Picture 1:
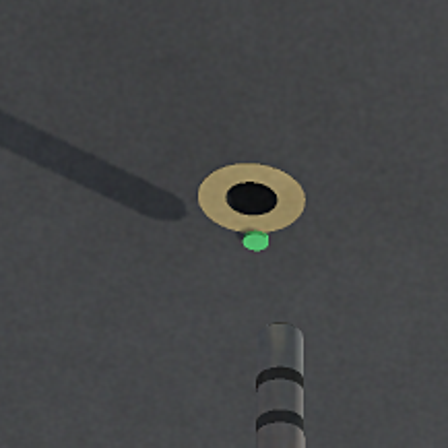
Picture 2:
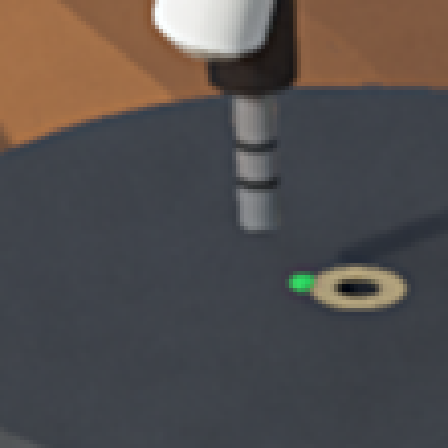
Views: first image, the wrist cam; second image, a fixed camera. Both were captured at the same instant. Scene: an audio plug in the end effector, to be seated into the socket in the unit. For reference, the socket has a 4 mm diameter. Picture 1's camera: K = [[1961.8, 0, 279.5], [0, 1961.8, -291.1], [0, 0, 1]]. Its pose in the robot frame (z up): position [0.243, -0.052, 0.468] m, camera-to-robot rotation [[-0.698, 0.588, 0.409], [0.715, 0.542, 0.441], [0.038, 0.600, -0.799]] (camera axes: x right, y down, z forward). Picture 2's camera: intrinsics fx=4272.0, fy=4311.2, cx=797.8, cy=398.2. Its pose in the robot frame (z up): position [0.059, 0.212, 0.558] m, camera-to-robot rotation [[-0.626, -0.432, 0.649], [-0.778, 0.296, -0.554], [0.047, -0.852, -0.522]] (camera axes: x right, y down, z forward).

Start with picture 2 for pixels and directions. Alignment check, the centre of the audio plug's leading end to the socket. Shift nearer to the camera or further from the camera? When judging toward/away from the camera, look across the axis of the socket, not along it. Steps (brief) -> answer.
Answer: Picture 2: tip at (261, 226), socket at (357, 288)
Picture 1: tip at (280, 330), socket at (251, 198)
Let g be the gap along the axis, d the offset away from picture 2's camera, and s the offset to the right in picture 2
s ≈ -8.3 mm
In picture 2 it looks 5.2 mm out along the axis: 0.91 g + 0.42 d + 0.01 s = 5.2
In picture 1 it looks 3.0 mm across the axis (right is positive): -0.96 d - 0.27 s = 3.0
Solving: g = 6.2 mm, d = -0.8 mm
=> further

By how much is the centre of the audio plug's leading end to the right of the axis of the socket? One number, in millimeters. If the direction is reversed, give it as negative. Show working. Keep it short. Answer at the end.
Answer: Tip at (261, 226), socket at (357, 288)
Gap along the axis ≈ 6.1 mm
Pushed straight in, it lands at (261, 291)
Its miss has a component of 96.4 px to the left
Scale that way ≈ 11.62 px/mm
Offset = 96.4 / 11.62 = 8.3 mm
=> -8.3

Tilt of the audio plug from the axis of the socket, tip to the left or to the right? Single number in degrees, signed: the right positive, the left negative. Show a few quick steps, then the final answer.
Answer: Tip at (261, 226)
10 mm back along its center line: (255, 120)
If it were straight, that would be at (260, 118)
The difference has a component of 5.0 px to the left
At about 11.9 px/mm, that's 5.0 / 11.9 = 0.4 mm
Its tail end leans asin(0.4 / 10) = 2° that way, so its tip points to the right
=> 2

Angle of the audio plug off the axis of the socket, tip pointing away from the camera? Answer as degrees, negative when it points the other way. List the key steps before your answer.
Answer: If it were straight, the audio plug would be seen about 66° from end-on
It's seen about 63° from end-on
Its tail end leans 66 - 63 = 3° nearer to the camera, so its tip points further from the camera
=> 3

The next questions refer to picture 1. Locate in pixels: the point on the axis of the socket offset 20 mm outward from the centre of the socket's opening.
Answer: (233, 433)

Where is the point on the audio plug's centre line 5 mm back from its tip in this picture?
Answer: (280, 389)

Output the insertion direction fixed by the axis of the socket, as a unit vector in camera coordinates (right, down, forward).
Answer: [0.05, -0.60, 0.79]

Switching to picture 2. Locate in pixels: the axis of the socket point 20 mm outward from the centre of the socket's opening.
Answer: (359, 72)

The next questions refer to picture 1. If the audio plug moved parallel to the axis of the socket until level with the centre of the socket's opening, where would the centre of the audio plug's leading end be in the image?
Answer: (283, 264)

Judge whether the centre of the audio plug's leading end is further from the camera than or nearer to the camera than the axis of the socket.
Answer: further
